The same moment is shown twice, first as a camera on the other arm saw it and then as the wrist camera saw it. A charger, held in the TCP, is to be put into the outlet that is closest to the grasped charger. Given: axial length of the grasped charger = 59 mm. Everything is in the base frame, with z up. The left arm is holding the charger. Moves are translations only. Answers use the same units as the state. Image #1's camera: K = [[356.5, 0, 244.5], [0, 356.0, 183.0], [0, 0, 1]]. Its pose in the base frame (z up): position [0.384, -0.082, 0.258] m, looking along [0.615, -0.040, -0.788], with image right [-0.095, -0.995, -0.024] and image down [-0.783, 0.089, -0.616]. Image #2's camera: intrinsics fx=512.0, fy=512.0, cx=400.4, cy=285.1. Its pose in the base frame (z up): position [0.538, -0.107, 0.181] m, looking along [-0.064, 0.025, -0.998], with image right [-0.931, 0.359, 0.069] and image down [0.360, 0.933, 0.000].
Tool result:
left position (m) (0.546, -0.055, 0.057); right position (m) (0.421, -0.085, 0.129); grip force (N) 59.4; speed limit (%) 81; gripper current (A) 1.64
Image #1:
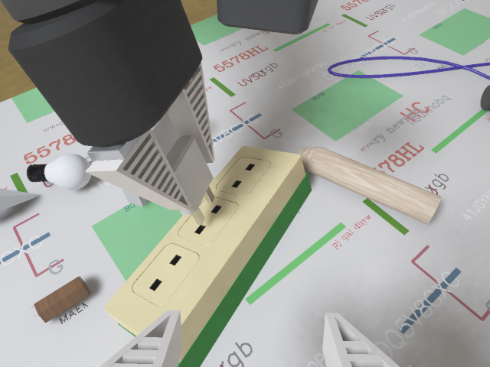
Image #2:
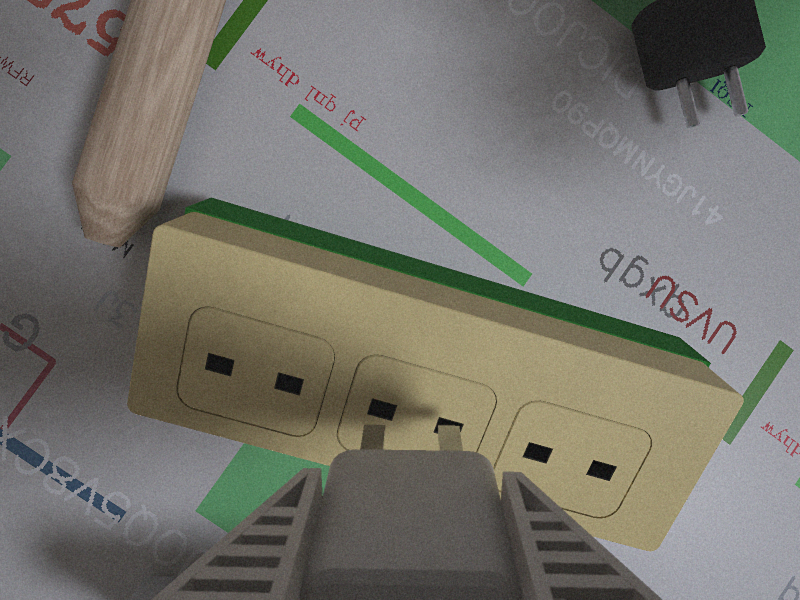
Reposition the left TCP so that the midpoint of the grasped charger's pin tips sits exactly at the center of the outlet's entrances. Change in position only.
(-0.002, 0.000, -0.008)
